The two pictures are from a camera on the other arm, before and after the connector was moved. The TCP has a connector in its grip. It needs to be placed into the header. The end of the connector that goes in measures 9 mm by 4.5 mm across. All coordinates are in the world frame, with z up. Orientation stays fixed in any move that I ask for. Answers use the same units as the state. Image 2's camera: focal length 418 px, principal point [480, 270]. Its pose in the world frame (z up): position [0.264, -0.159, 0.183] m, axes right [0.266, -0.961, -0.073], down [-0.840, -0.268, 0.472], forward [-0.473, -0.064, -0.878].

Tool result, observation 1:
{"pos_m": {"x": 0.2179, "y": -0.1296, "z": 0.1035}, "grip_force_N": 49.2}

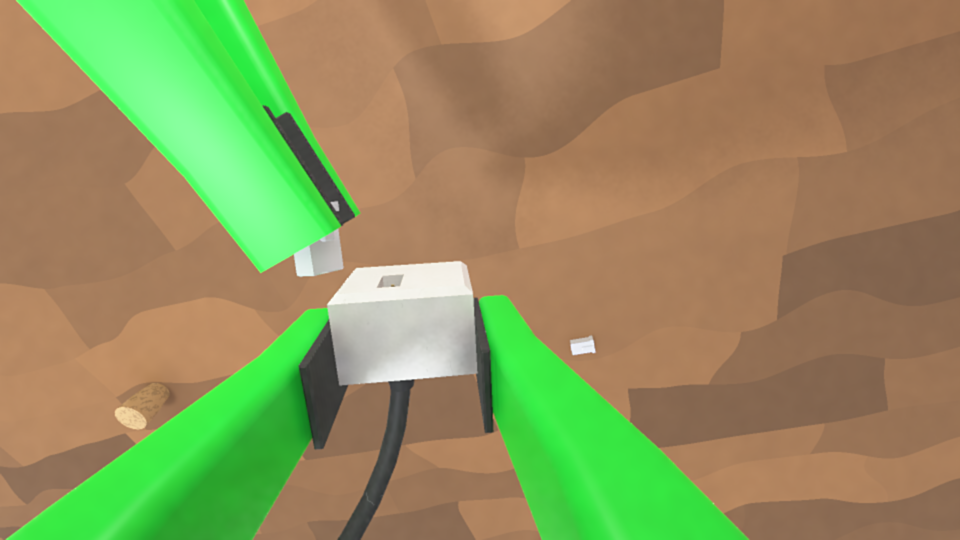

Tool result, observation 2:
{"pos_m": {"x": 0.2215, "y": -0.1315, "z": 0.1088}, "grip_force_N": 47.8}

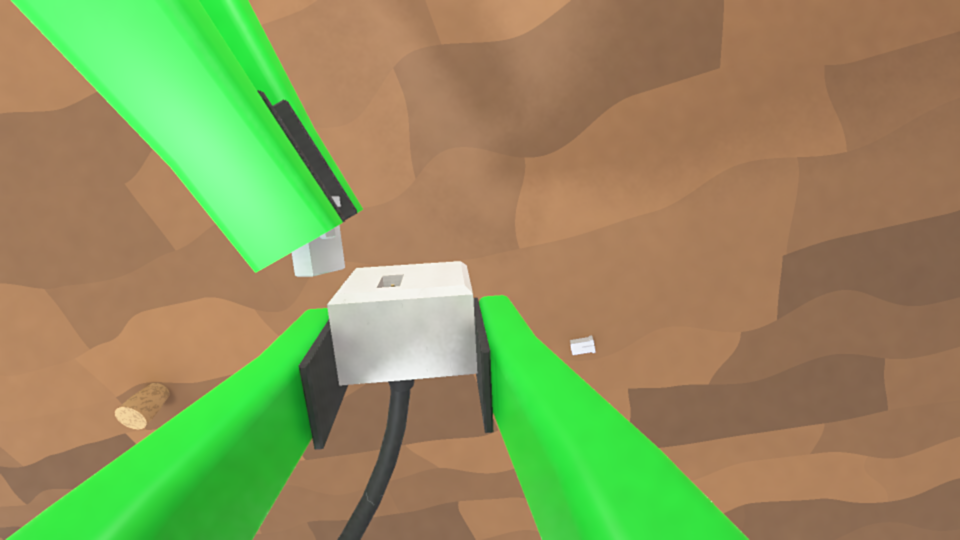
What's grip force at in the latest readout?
47.8 N
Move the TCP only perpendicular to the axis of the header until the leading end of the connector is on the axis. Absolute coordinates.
{"x": 0.2247, "y": -0.1438, "z": 0.1045}
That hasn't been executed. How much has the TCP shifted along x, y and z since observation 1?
{"x": 0.0036, "y": -0.0019, "z": 0.0053}
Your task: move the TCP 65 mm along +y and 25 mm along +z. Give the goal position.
{"x": 0.2215, "y": -0.0665, "z": 0.1338}
